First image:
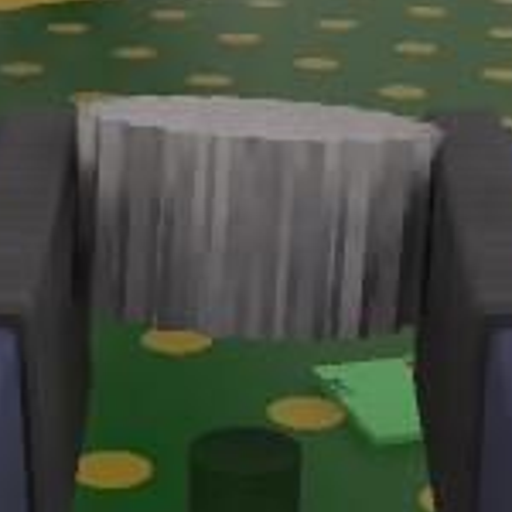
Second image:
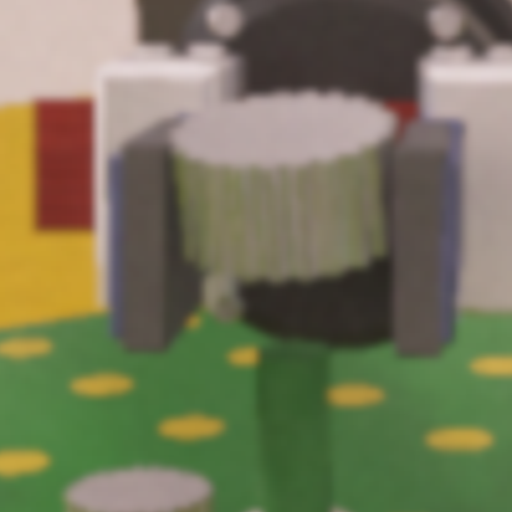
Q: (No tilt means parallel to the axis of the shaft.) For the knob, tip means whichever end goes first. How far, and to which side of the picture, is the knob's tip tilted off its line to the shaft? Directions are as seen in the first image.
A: 2° to the left
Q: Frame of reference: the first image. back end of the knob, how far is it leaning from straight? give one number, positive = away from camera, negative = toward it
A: +9°
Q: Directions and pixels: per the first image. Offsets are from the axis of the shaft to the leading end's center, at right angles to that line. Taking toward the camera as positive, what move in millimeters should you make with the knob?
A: -2.0 mm
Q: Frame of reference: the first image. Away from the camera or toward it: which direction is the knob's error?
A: Toward the camera.
